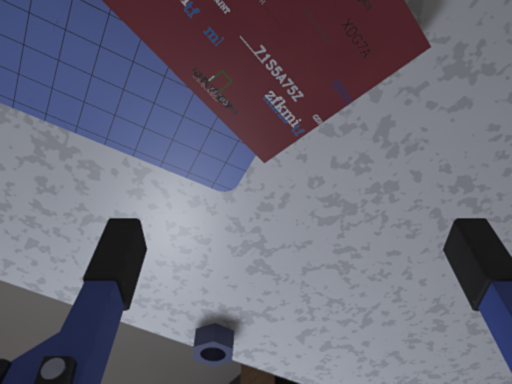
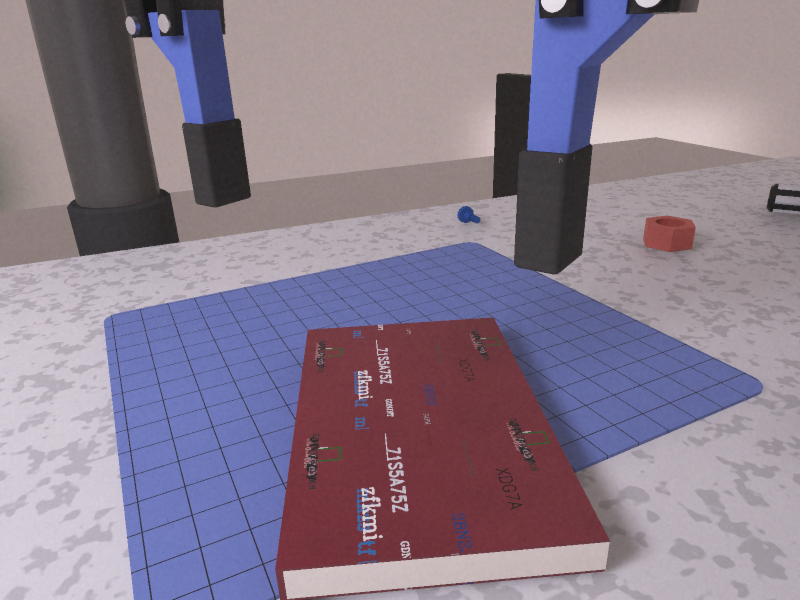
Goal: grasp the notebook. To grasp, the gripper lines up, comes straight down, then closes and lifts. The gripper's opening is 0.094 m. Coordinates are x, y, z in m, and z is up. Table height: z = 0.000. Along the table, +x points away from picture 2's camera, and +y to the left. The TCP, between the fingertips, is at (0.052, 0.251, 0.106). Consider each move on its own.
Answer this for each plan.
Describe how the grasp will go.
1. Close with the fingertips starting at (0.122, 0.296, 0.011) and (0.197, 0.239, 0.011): It slips out as the fingers close.
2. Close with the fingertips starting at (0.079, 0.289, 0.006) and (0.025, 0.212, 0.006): It slips out as the fingers close.
